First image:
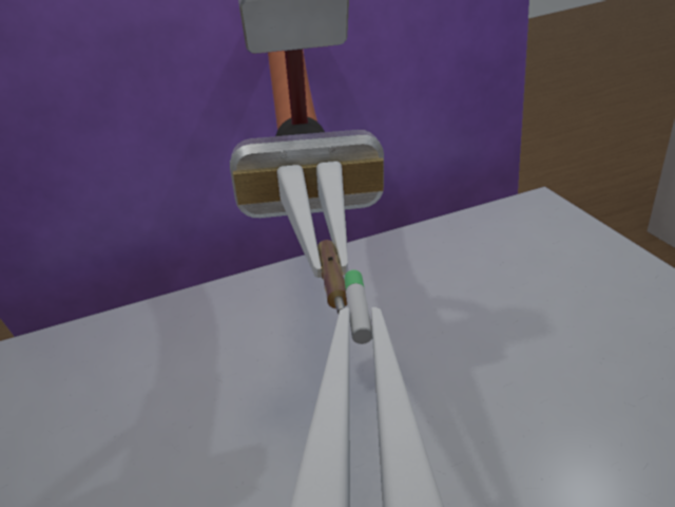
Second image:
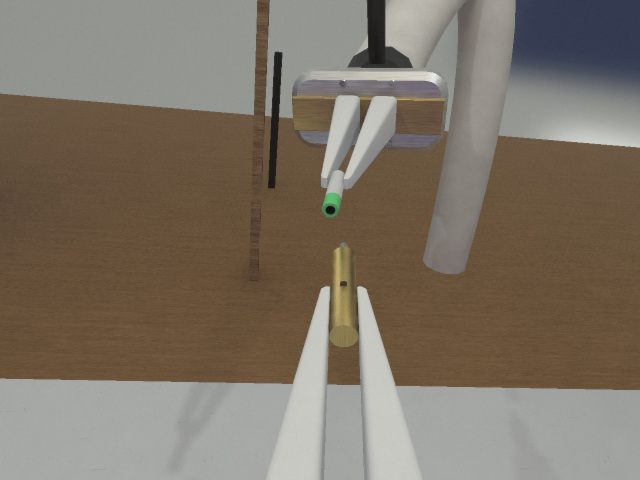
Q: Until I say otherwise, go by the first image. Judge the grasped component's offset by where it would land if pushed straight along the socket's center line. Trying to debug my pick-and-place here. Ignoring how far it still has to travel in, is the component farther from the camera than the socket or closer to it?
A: Farther
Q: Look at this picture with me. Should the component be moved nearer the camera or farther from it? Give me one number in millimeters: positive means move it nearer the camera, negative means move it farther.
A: +16.7 mm
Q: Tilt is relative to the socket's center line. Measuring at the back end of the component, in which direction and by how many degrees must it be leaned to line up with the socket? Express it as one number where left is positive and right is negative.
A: -5°
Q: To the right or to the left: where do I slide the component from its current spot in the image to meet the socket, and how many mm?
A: To the right, 6.7 mm
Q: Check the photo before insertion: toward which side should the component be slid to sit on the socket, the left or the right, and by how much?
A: The right, 6.7 mm
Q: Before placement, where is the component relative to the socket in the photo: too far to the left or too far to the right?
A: It's too far to the left.
